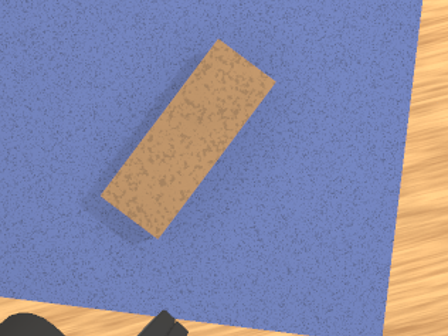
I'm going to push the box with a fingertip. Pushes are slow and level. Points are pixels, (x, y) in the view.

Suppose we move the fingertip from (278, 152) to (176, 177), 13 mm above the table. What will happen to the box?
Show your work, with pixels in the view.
In the view, it goes mostly left.
The center of mass is at (189, 138).
The push's line passes below the center of mass.
Pushing left, below the center of mass, turns it clockwise.
Answer: It slides, and turns clockwise by about 20° (seen from above).
